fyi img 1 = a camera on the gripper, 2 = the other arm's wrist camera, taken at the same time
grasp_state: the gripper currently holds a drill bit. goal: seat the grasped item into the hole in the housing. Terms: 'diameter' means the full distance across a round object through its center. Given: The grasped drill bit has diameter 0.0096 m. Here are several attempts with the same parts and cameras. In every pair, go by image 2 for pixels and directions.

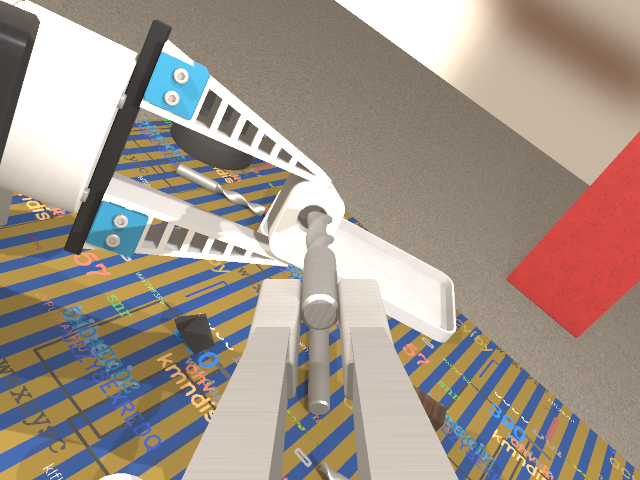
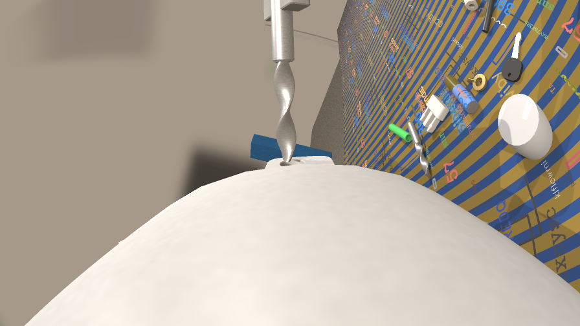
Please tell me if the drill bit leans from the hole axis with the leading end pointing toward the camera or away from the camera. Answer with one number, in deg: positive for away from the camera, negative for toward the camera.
6

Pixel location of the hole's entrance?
(292, 163)

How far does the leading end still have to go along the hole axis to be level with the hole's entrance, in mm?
2 mm

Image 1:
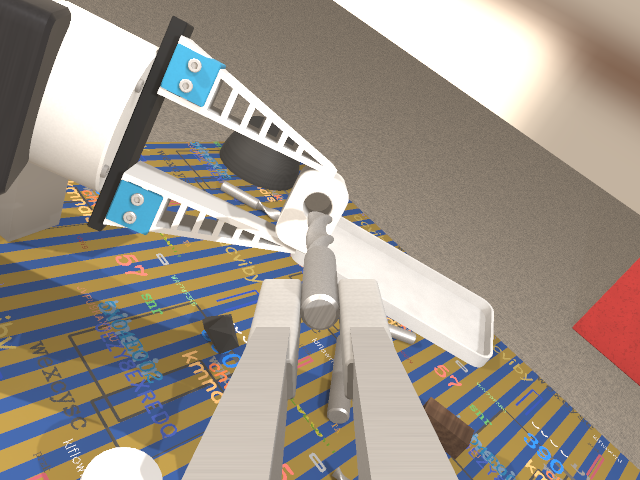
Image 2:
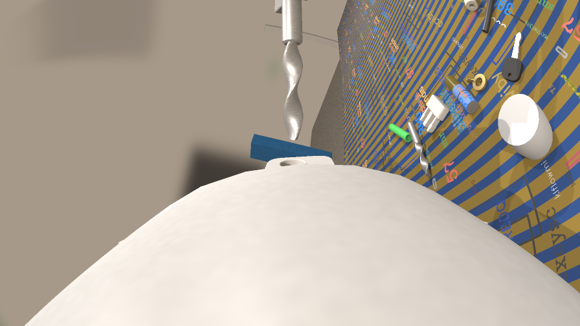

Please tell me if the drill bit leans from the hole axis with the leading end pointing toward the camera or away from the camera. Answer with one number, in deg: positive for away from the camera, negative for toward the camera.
-2

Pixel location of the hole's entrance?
(292, 163)

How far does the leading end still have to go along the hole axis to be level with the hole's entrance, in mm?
12 mm

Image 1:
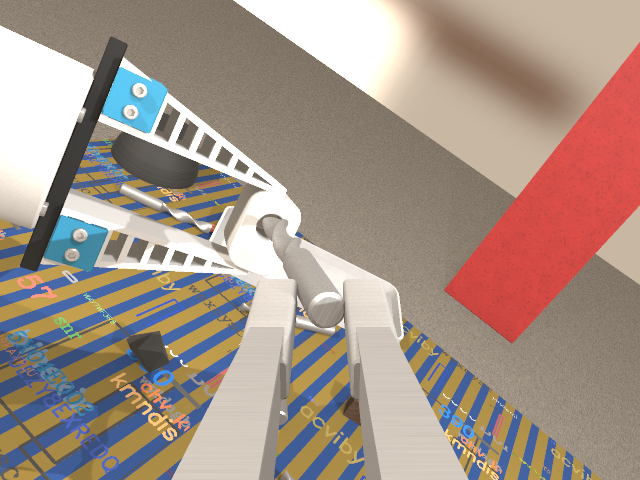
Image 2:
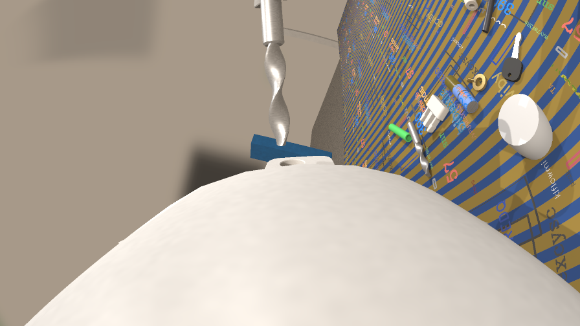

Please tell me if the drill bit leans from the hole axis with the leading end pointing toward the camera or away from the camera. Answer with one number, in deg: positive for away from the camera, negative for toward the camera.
0

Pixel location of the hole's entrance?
(292, 163)

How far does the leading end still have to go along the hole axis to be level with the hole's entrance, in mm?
10 mm

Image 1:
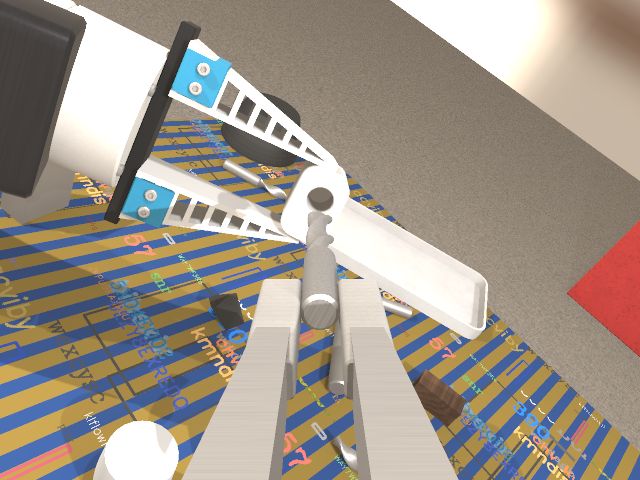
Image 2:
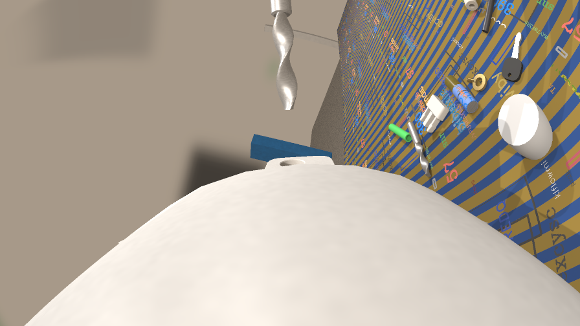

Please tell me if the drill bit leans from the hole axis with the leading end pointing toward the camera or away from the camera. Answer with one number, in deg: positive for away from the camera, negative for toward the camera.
0

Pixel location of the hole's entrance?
(292, 163)

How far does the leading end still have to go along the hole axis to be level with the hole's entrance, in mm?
26 mm
